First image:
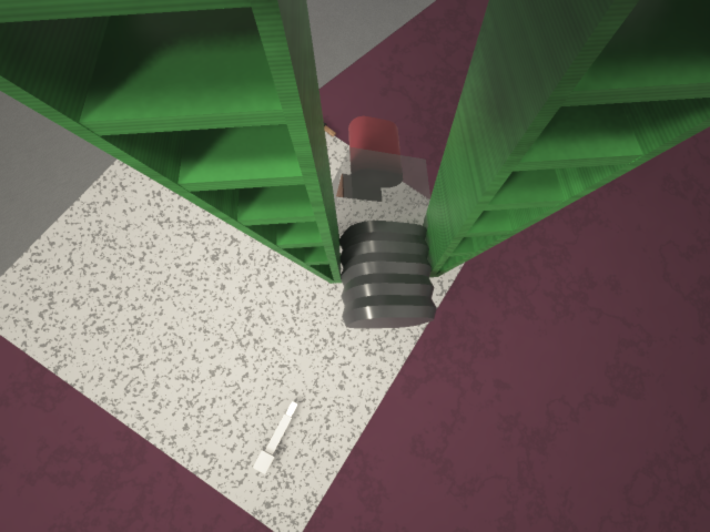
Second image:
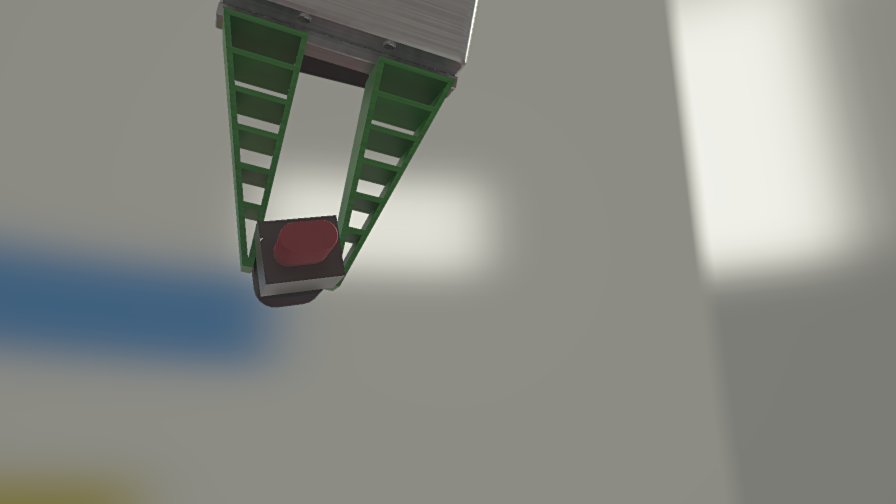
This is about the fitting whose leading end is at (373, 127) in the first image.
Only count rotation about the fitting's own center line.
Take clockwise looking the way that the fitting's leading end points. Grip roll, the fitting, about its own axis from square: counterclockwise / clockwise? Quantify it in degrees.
clockwise, 19°

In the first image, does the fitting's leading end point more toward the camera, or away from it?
away
